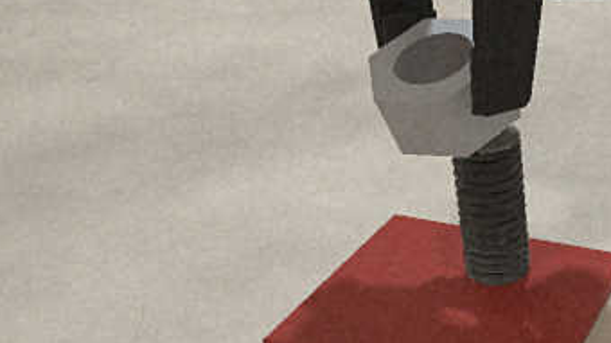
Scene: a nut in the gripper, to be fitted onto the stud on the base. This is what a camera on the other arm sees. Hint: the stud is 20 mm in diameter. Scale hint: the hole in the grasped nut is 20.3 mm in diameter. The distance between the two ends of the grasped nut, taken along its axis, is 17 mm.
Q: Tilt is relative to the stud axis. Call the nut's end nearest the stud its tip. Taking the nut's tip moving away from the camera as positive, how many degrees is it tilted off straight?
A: 13°
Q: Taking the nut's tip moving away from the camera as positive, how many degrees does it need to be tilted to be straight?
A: -13°
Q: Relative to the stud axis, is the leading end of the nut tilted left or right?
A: Right
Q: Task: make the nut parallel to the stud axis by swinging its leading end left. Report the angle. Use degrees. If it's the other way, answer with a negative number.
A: 14
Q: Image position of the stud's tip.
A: (484, 132)
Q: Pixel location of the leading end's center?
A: (457, 114)
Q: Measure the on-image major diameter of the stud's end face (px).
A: 67 px
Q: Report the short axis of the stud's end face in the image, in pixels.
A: 28 px
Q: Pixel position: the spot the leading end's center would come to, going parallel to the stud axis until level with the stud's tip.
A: (461, 140)
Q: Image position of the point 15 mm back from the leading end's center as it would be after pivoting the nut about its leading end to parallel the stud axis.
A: (450, 56)
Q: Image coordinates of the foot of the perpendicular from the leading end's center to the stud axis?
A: (481, 107)
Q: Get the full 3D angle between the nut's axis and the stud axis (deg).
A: 19°
